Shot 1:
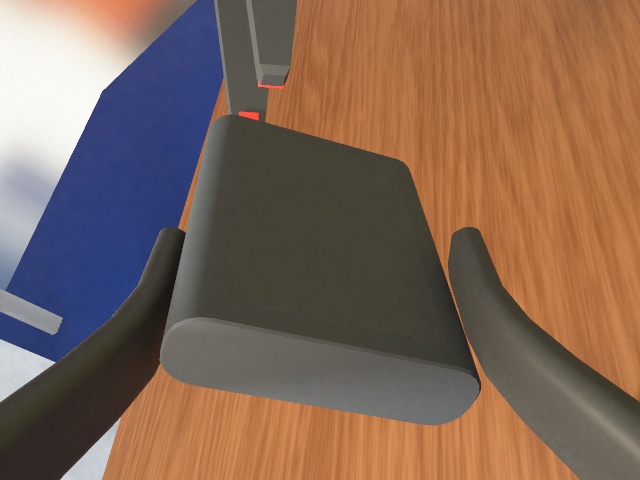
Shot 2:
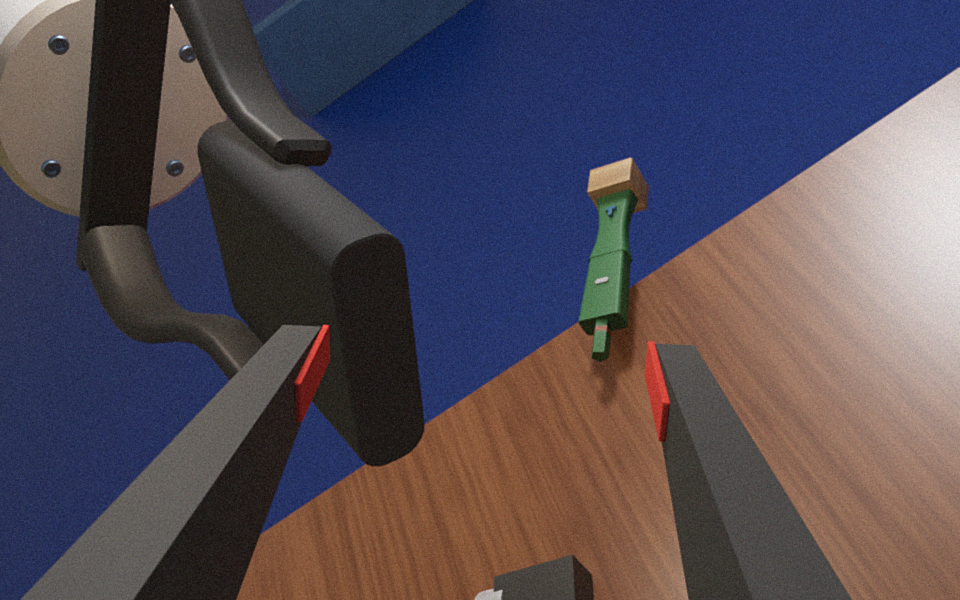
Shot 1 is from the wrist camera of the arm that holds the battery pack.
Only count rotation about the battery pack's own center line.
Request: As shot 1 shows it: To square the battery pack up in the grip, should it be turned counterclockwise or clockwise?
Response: counterclockwise

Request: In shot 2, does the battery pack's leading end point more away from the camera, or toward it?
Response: toward

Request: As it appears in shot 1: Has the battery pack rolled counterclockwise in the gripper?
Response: no

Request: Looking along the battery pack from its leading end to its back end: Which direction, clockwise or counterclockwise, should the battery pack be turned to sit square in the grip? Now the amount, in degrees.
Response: 18° clockwise

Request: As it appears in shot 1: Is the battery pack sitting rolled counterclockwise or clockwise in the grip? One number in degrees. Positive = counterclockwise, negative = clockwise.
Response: -18
